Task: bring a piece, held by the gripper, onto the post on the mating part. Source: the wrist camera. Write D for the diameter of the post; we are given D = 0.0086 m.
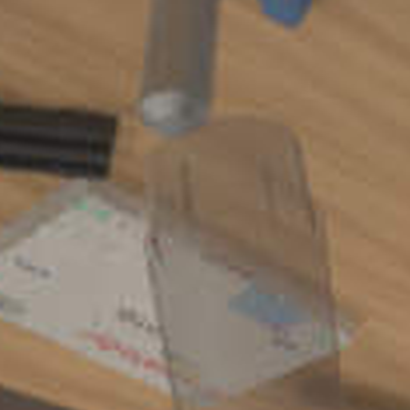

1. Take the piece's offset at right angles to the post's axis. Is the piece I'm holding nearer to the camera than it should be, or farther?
It's nearer than it should be.
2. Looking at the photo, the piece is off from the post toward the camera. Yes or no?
Yes
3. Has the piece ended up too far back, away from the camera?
No
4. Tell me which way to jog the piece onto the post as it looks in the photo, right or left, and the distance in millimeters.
Left, 6.0 millimeters
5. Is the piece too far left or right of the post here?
right
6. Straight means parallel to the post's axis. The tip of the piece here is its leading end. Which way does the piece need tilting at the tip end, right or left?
Right
